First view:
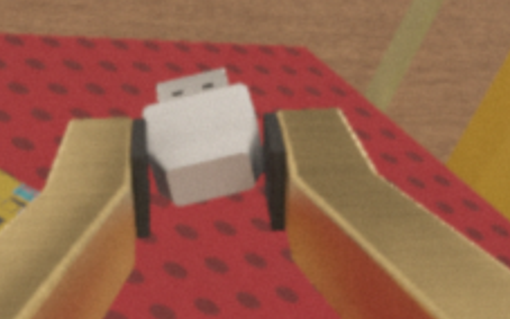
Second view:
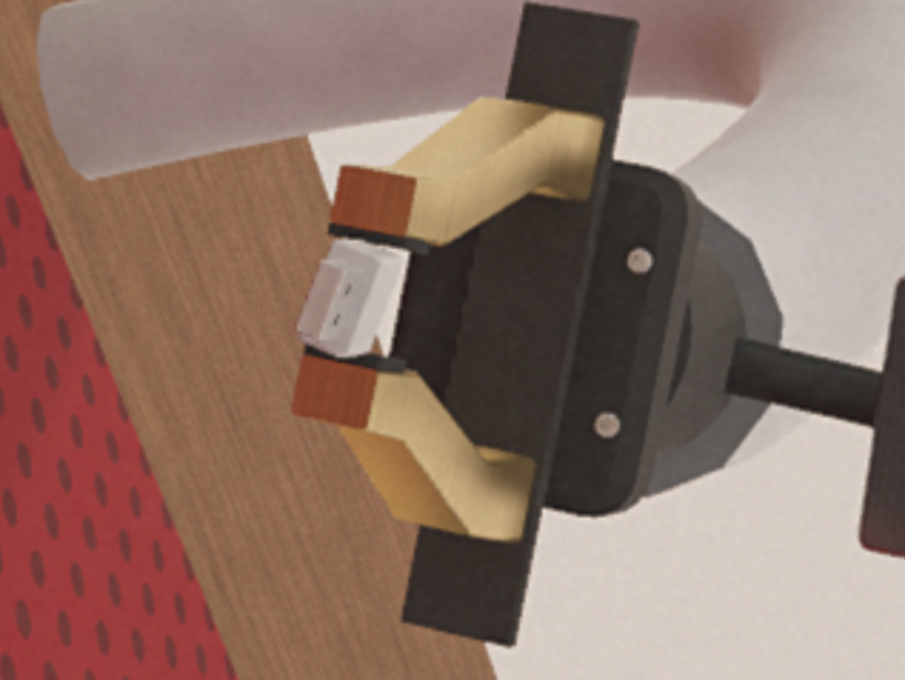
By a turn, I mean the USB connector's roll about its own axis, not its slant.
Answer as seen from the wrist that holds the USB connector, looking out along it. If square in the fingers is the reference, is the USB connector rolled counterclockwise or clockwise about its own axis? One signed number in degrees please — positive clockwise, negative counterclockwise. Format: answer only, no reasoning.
-11
